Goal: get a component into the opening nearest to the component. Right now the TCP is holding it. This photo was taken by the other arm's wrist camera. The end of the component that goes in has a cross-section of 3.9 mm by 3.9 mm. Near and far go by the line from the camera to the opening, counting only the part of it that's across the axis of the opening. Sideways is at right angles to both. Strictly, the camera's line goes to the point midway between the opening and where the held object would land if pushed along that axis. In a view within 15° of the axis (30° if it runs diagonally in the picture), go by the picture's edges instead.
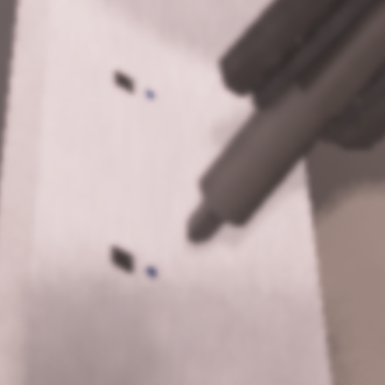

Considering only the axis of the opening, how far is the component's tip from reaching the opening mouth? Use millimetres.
9 mm
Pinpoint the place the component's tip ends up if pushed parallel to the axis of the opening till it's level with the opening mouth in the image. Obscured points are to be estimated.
(154, 274)
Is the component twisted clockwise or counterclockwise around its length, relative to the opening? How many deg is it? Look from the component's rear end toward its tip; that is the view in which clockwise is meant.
Hard to tell from this view: probably between 14° clockwise and 37° counterclockwise. A closer look or another angle would help.
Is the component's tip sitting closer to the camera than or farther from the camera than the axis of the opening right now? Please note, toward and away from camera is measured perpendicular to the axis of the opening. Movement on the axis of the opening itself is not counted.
Farther
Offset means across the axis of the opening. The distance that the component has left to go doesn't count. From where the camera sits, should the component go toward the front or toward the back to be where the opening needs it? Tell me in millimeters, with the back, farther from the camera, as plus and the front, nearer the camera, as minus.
-3 mm
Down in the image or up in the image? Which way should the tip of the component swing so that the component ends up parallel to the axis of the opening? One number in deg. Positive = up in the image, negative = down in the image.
+5
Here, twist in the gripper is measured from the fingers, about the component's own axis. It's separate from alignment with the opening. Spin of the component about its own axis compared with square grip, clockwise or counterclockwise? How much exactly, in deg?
Can't tell exactly from this view: probably between 14° clockwise and 37° counterclockwise. I'd look again from closer, or from another side.
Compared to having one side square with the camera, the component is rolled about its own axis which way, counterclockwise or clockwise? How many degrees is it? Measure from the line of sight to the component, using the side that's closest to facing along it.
Hard to tell from this view: somewhere between 21° counterclockwise and 72° counterclockwise. A closer look or another angle would help.
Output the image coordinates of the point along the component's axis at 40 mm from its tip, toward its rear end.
(371, 21)
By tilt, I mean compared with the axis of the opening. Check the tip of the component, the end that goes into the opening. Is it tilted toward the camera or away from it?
Toward the camera
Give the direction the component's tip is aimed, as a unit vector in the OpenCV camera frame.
[-0.53, 0.67, 0.52]
